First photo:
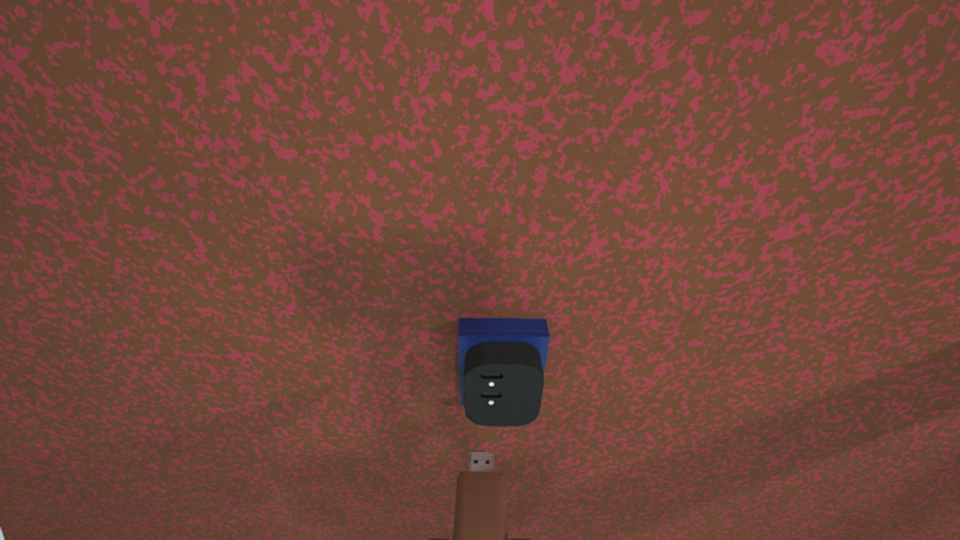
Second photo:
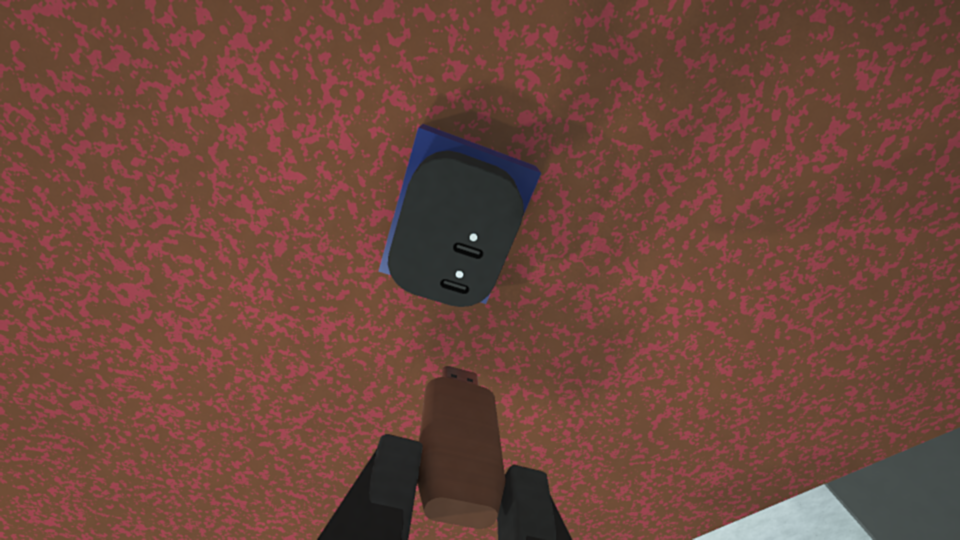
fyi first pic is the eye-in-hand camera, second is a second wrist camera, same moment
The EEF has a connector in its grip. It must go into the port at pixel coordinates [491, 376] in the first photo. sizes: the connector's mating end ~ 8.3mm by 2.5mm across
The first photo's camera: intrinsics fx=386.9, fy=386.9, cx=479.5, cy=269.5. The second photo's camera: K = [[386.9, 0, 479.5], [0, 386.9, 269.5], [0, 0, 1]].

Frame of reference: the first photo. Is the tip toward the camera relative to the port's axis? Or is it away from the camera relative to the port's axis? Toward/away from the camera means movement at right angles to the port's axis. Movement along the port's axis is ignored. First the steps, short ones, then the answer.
The first photo: tip at (481, 453), port at (491, 376)
The second photo: tip at (459, 372), port at (454, 286)
Let g be the gap along the axis, d the offset away from the first photo's camera, and s the offset to the right in the first photo
s ≈ -3.7 mm
In the first photo it looks 23.5 mm out along the axis: 0.79 g + 0.62 d + 0.01 s = 23.5
In the second photo it looks 19.2 mm out along the axis: 0.48 g - 0.86 d - 0.19 s = 19.2
Solving: g = 32.5 mm, d = -3.4 mm
=> Toward
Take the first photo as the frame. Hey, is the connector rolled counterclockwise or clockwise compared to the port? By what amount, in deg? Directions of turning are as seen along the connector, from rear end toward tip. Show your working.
Across its tip, its midline runs from (469, 452) to (494, 453)
Matched to the port, that would run from (469, 452) to (494, 453)
So it's rolled about 0°
=> 0°
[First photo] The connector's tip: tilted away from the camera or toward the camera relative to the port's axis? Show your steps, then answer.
Tip at (481, 453)
20 mm back along its center line: (480, 525)
If it were straight, that would be at (481, 523)
The difference has a component of 1.9 px away from the camera
At about 1.5 px/mm, that's 1.9 / 1.5 = 1.3 mm
Its rear end leans asin(1.3 / 20) = 4° that way, so its tip points toward the camera
=> Toward
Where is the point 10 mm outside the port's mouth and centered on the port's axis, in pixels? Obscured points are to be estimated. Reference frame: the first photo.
(492, 398)
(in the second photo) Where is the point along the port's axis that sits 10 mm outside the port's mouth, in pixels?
(453, 304)
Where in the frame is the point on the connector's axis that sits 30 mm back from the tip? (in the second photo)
(461, 496)
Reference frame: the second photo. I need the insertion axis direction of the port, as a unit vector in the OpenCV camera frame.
[-0.02, -0.44, 0.90]
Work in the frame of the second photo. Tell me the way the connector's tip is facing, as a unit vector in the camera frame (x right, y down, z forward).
[-0.05, -0.38, 0.92]
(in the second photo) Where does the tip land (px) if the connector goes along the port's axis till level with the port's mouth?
(463, 299)
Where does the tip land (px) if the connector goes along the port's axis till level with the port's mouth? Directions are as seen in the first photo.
(482, 370)
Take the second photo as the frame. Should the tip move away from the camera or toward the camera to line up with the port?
Toward
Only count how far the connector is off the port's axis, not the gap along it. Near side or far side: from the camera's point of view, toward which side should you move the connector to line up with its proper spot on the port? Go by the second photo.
Near side
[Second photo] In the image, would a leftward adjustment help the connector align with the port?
Yes
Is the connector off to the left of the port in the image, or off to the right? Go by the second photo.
It's off to the right.
